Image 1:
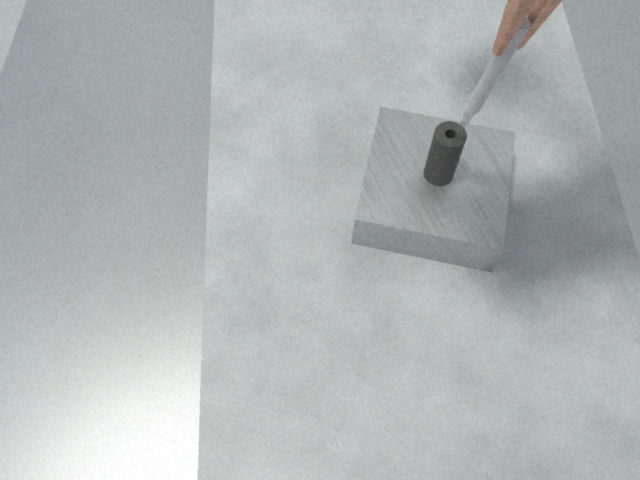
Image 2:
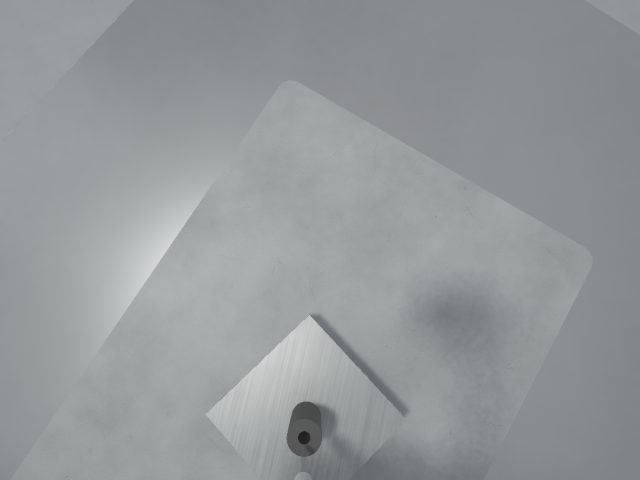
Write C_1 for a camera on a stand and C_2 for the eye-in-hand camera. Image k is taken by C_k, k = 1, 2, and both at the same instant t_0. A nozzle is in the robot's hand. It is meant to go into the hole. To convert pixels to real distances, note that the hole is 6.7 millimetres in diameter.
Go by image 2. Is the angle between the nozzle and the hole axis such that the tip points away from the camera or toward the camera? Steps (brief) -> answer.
Tip at (305, 446)
20 mm back along its center line: (303, 467)
If it were straight, that would be at (304, 460)
The difference has a component of 6.9 px away from the camera
At about 2.24 px/mm, that's 6.9 / 2.24 = 3.1 mm
Its back end leans asin(3.1 / 20) = 9° that way, so its tip points toward the camera
=> Toward

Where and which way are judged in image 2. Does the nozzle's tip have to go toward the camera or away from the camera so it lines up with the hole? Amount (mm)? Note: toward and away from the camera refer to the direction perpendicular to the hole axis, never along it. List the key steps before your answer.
Image 2: tip at (305, 446), hole at (304, 437)
Image 1: tip at (456, 136), hole at (450, 134)
Let g be the gap along the axis, d the offset away from image 2's camera, and s the offset to the right in image 2
s ≈ 0.9 mm
In image 2 it looks 3.9 mm out along the axis: 0.29 g + 0.96 d - 0.01 s = 3.9
In image 1 it looks -0.7 mm out along the axis: 0.64 g - 0.51 d + 0.57 s = -0.7
Solving: g = 1.1 mm, d = 3.7 mm
=> Toward, 3.7 mm

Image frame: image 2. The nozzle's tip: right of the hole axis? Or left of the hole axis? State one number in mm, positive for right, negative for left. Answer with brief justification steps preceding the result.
Tip at (305, 446), hole at (304, 437)
Gap along the axis ≈ 1.2 mm
Pushed straight in, it lands at (305, 445)
Its miss has a component of 1.7 px right
Scale that way ≈ 1.88 px/mm
Offset = 1.7 / 1.88 = 0.9 mm
=> +0.9
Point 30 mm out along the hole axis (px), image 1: (461, 99)
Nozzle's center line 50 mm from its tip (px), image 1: (484, 86)
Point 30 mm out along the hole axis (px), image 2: (302, 459)
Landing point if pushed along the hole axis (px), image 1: (455, 138)
